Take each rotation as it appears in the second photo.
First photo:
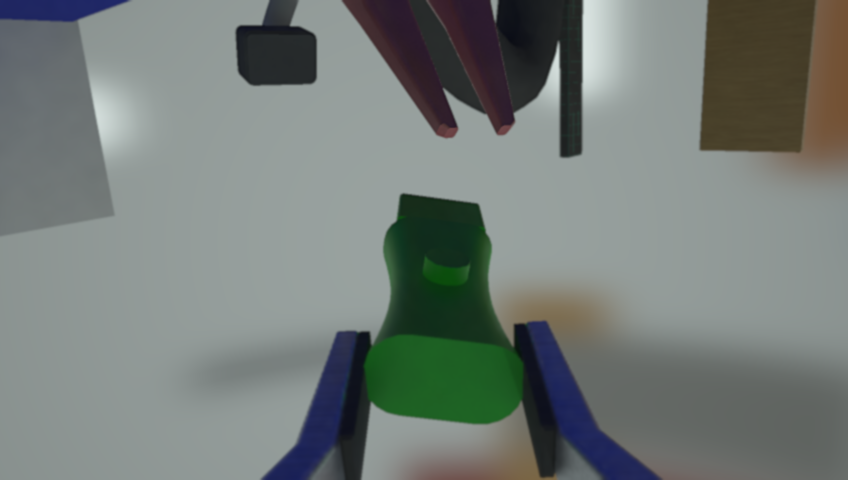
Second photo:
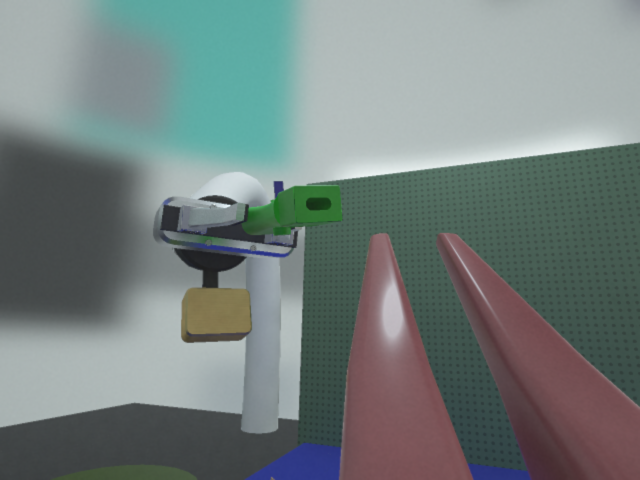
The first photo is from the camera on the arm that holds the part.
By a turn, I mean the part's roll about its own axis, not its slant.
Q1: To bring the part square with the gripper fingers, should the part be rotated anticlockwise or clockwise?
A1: clockwise
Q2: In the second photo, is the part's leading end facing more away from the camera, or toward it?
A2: toward
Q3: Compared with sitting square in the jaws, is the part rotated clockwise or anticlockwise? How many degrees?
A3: 11 degrees anticlockwise
